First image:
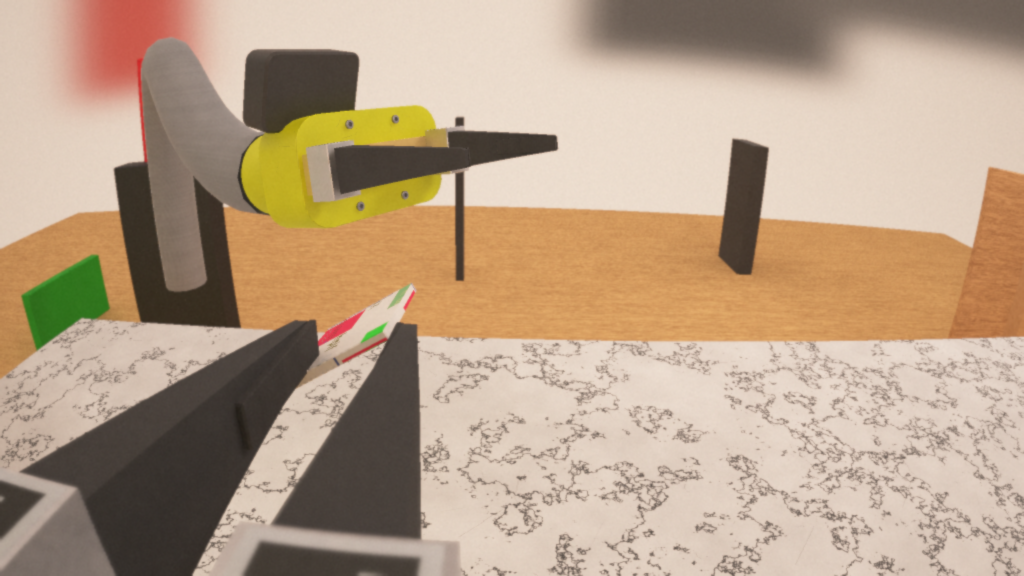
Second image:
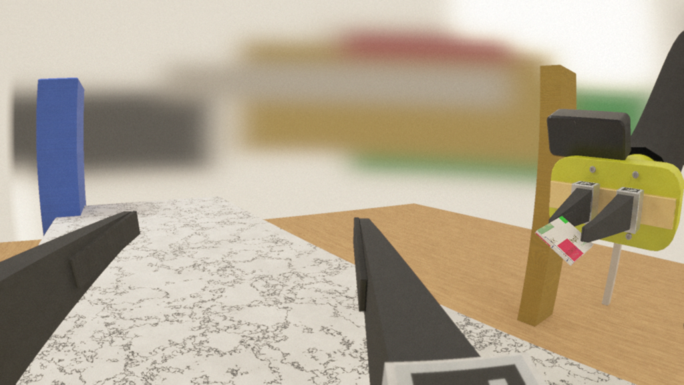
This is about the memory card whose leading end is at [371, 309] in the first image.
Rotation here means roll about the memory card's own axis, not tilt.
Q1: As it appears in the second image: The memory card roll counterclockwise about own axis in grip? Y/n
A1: No
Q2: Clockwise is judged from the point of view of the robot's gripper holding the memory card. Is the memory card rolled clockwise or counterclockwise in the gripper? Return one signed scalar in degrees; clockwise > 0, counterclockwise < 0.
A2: -30
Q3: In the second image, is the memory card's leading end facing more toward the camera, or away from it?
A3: Toward
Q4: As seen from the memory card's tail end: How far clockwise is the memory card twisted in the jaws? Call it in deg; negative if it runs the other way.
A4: -30
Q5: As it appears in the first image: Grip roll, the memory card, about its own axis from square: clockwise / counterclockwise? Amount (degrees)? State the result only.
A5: Counterclockwise, 30 deg
